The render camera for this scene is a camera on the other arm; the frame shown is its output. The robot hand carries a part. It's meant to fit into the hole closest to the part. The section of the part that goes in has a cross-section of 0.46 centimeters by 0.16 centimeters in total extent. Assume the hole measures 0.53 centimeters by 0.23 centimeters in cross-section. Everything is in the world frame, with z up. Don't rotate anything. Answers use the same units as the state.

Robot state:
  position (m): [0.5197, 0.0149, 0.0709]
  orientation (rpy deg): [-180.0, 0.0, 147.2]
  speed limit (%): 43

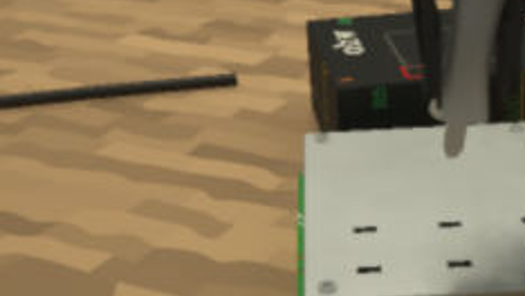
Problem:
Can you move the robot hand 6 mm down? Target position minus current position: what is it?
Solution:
[0.0000, 0.0000, -0.0060]
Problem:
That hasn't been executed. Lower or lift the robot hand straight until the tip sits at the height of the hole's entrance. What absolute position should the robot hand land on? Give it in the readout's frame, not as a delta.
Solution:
[0.5197, 0.0149, 0.0437]
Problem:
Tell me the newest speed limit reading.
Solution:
43%
